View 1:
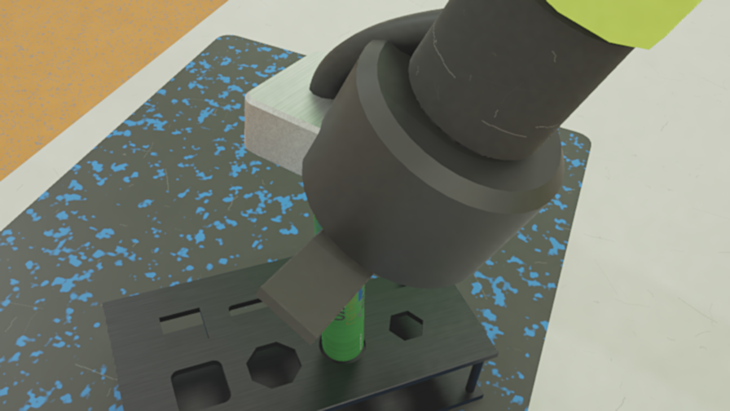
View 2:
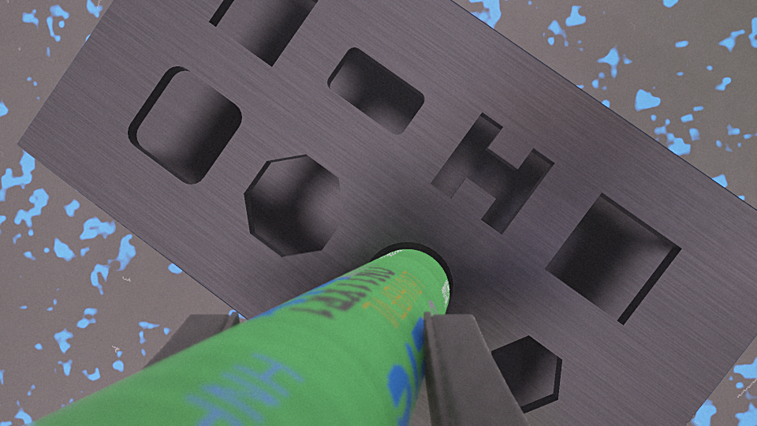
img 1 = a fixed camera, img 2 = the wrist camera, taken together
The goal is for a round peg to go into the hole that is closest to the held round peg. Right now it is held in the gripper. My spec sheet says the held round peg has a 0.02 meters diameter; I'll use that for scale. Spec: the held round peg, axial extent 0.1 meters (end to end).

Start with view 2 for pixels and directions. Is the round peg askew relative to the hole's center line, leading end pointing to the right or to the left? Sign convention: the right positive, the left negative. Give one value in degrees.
8
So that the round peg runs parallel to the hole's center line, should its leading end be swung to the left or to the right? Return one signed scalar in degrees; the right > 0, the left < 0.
-8
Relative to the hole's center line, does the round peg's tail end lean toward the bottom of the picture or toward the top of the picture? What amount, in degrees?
0°
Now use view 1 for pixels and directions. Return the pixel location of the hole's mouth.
[342, 344]
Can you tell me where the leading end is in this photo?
[342, 342]
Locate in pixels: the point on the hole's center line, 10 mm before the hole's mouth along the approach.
[343, 331]
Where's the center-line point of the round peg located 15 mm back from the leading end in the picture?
[342, 326]
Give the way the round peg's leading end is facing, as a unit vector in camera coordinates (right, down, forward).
[-0.01, 0.65, 0.76]
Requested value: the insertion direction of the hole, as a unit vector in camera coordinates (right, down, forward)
[-0.08, 0.73, 0.68]
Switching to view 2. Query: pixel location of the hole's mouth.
[407, 289]
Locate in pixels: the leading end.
[407, 290]
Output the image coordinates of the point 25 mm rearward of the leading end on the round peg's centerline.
[387, 313]
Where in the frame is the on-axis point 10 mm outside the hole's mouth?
[406, 296]
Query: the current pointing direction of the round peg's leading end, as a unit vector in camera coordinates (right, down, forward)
[0.21, 0.00, 0.98]
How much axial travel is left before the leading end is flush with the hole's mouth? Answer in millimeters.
1.5 mm
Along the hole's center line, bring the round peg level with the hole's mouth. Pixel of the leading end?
[407, 289]
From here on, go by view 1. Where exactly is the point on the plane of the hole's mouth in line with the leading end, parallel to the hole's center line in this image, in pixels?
[342, 344]
